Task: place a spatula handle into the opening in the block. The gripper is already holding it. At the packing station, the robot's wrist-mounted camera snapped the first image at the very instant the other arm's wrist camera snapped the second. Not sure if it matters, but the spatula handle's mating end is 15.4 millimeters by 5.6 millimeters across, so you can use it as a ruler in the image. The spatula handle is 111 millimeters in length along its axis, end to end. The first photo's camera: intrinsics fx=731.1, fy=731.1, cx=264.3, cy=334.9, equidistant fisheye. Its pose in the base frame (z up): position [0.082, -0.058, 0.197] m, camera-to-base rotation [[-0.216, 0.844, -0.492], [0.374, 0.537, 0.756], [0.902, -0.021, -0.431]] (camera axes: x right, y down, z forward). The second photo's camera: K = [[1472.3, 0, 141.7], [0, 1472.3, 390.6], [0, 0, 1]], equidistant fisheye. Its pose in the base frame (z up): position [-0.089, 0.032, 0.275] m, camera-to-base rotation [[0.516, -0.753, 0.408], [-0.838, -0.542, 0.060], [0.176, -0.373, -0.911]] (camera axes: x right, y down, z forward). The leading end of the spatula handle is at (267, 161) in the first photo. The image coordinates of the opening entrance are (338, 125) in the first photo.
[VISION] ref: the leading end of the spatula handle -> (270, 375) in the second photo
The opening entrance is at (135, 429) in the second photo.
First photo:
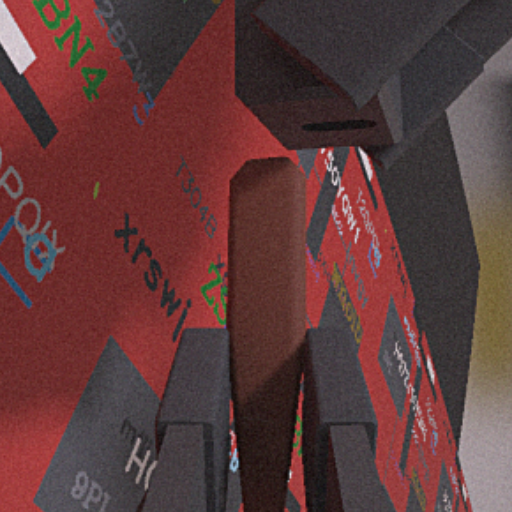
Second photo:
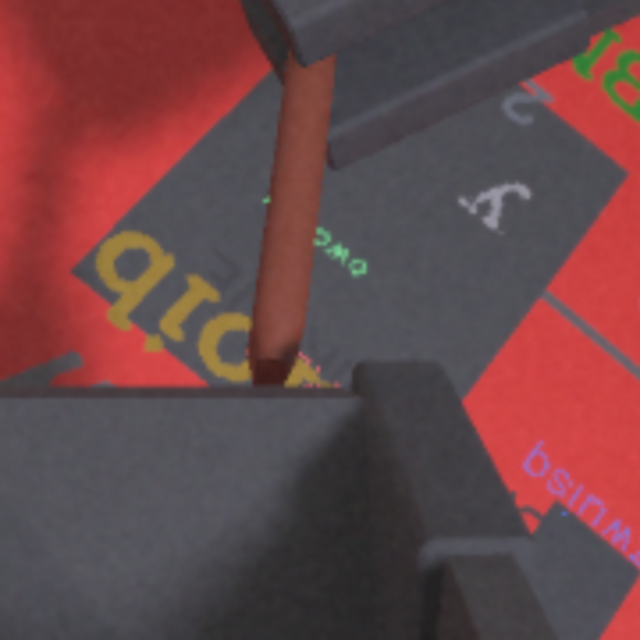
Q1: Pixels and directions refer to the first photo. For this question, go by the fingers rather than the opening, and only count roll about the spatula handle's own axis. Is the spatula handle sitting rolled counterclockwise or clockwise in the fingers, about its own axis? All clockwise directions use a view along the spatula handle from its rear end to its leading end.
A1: Counterclockwise
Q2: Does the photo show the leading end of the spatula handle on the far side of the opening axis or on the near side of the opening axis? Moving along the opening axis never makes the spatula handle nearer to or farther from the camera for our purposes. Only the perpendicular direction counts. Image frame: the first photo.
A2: Near side
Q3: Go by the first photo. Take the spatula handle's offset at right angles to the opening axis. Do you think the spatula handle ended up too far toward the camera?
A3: Yes
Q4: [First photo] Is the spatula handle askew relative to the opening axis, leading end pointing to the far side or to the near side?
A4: Far side
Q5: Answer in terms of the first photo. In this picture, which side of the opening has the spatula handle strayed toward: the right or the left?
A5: It has strayed toward the left.
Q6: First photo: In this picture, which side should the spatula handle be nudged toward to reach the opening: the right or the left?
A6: It should be nudged toward the right.
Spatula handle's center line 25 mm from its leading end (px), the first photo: (266, 282)
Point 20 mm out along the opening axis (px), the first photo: (341, 215)
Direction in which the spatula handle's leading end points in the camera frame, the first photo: [0.01, -0.98, 0.18]
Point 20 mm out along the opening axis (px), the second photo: (135, 243)
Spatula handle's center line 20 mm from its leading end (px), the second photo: (291, 210)
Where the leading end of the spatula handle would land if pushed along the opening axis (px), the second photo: (273, 471)
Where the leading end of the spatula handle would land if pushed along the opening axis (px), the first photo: (267, 110)
